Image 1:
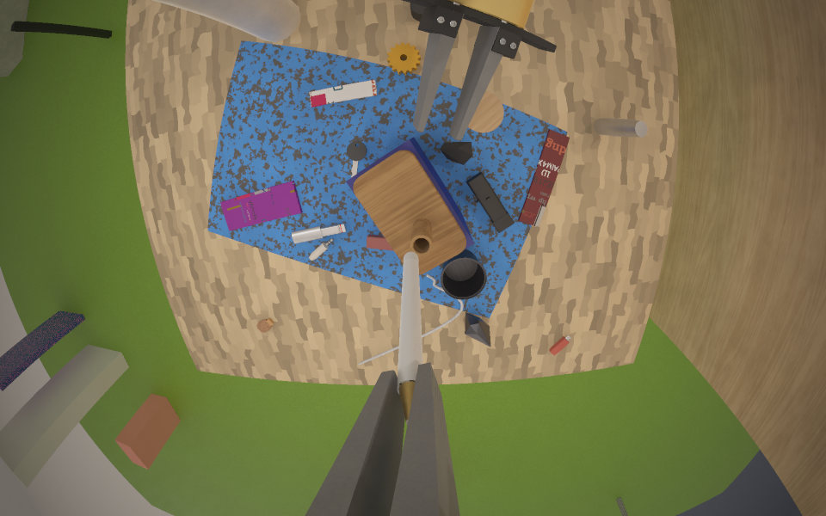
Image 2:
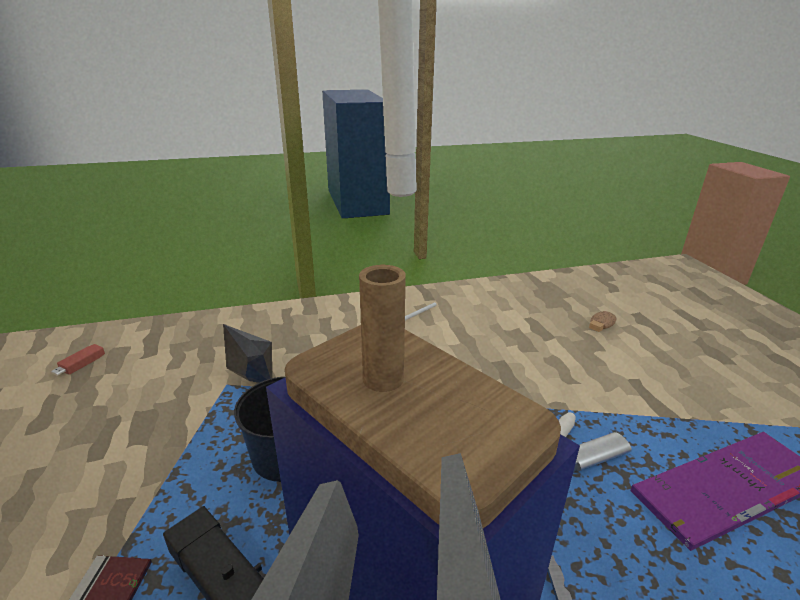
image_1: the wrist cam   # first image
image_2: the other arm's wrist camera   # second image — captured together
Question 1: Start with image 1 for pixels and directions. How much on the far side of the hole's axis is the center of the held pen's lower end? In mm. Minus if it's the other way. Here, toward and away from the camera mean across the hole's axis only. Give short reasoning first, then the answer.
Image 1: leading end at (411, 257), hole at (421, 245)
Image 2: leading end at (402, 193), hole at (382, 274)
Let g be the gap along the axis, d the offset away from image 1's camera, and s the offset to the right in image 1
s ≈ -6.4 mm
In image 1 it looks 7.8 mm out along the axis: 0.34 g + 0.94 d + 0.04 s = 7.8
In image 2 it looks 26.1 mm out along the axis: 0.9 g + 0.44 d - 0.04 s = 26.1
Solving: g = 29.8 mm, d = -2.2 mm
Final answer: -2.2
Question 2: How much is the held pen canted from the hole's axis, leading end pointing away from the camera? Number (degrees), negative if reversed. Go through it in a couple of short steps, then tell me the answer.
Leading end at (411, 257)
50 mm back along its center line: (410, 297)
If it were straight, that would be at (406, 295)
The difference has a component of 2.0 px further from the camera
At about 1.76 px/mm, that's 2.0 / 1.76 = 1.1 mm
Its back end leans asin(1.1 / 50) = 1° that way, so its leading end points nearer to the camera
Final answer: -1
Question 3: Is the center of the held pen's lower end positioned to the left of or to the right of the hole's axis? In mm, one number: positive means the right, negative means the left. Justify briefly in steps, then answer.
Leading end at (411, 257), hole at (421, 245)
Gap along the axis ≈ 29.9 mm
Pushed straight in, it lands at (412, 242)
Its miss has a component of 8.8 px to the left
Scale that way ≈ 1.39 px/mm
Offset = 8.8 / 1.39 = 6.3 mm
Final answer: -6.3
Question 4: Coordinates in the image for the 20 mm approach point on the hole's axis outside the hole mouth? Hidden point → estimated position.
(420, 256)
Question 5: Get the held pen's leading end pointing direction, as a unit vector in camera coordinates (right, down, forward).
[0.00, -0.40, 0.92]
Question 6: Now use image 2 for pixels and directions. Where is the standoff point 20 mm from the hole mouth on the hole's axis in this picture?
(381, 221)
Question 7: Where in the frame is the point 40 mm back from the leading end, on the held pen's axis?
(397, 54)
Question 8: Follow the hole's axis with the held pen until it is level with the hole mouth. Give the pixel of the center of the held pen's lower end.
(401, 276)
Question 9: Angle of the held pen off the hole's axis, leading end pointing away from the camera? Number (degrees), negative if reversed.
-1
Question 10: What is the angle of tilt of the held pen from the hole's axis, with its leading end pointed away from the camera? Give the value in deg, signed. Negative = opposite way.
-1
